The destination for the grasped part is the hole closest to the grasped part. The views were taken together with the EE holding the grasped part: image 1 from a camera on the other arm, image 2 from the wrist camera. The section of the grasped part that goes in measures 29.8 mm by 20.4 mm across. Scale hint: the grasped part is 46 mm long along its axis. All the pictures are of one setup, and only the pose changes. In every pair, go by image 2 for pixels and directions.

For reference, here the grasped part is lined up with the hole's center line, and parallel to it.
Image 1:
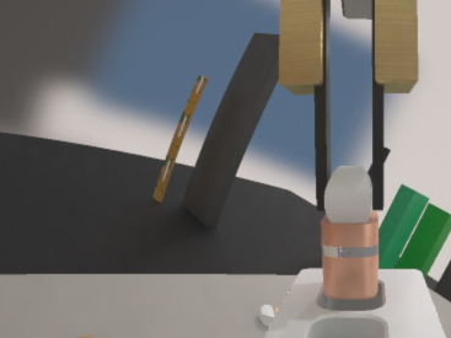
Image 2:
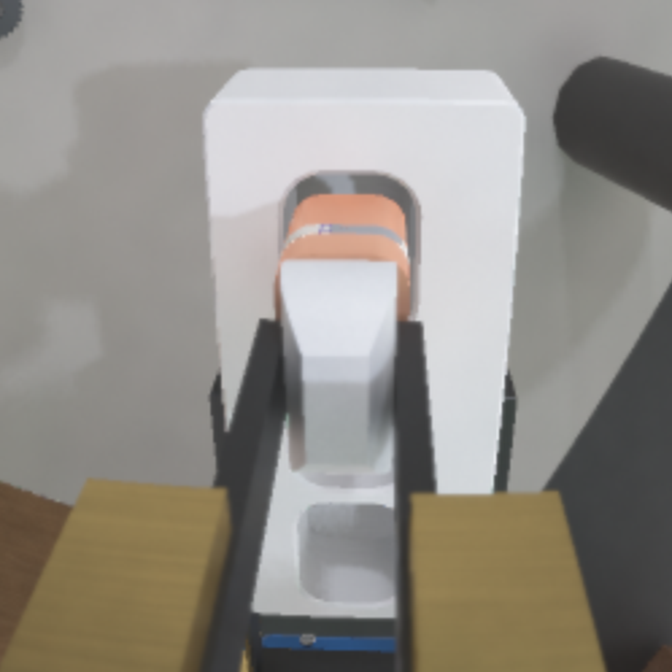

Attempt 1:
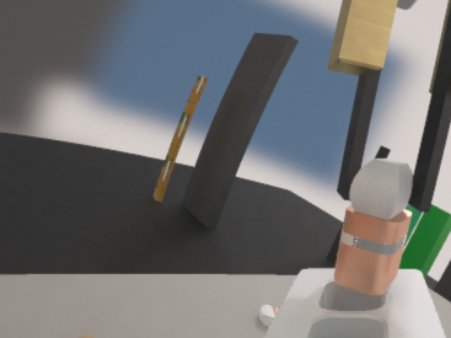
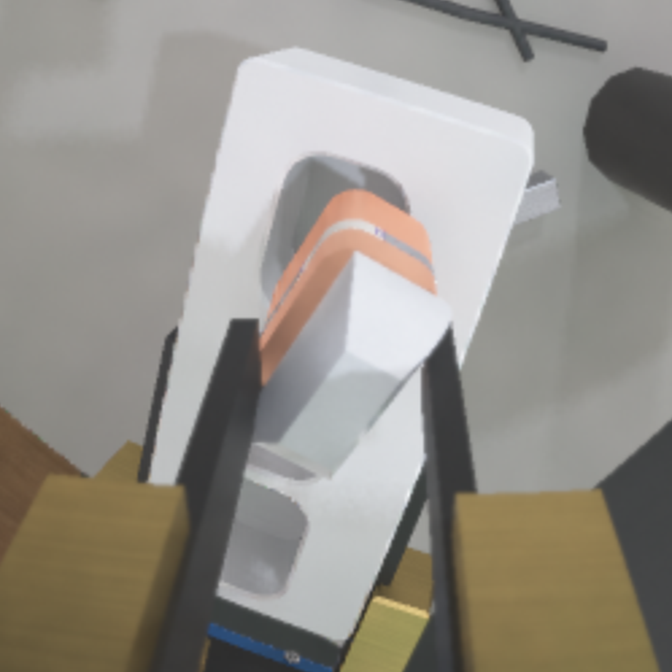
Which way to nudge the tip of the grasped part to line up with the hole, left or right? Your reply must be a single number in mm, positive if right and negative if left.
-5.5
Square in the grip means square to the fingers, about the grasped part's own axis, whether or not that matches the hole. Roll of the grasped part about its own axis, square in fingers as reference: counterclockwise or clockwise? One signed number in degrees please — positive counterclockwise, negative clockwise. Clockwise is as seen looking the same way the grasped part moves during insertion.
-32
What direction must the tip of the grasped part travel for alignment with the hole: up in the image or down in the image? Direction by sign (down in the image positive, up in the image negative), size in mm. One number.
-1.7
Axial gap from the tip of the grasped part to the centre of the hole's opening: 5.9 mm

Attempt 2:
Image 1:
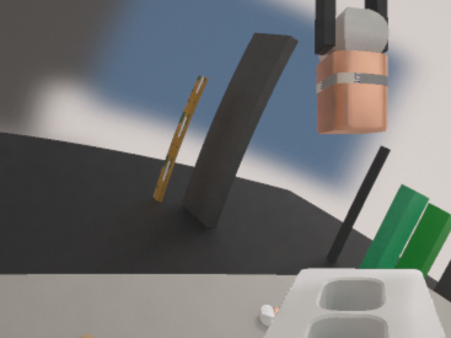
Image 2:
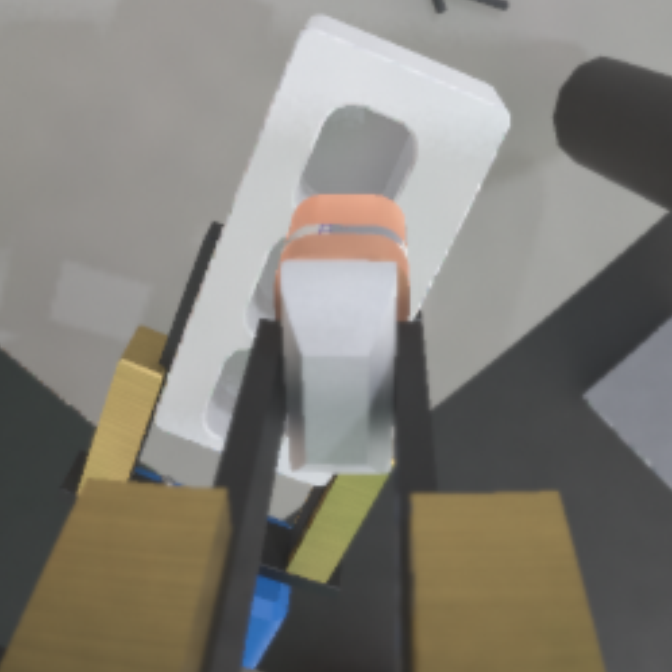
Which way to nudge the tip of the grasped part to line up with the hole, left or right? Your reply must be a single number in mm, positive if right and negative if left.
-0.8
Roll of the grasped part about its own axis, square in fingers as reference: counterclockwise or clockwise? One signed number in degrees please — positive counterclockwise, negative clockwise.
0
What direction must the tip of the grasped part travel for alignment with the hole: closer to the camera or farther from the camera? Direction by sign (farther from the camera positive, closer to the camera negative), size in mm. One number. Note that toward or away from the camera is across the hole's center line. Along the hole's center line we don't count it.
+2.4
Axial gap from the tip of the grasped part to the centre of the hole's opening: 62.2 mm

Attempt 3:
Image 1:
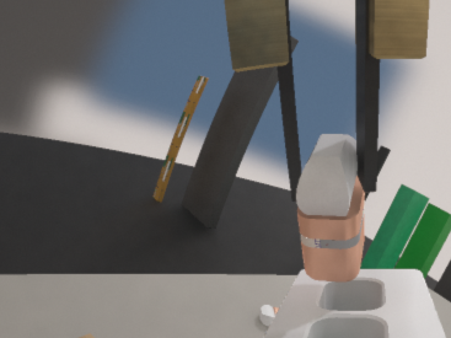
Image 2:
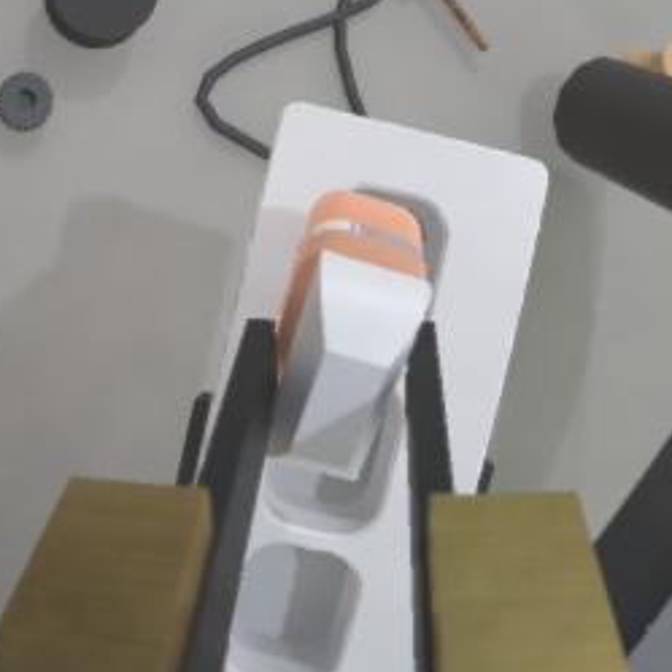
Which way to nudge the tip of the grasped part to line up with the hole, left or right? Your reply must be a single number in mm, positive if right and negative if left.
+5.9
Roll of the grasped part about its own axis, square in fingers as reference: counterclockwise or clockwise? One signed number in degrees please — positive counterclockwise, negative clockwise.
-18
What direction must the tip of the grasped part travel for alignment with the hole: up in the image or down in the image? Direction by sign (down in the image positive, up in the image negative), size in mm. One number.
+1.5
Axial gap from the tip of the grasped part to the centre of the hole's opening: 15.0 mm
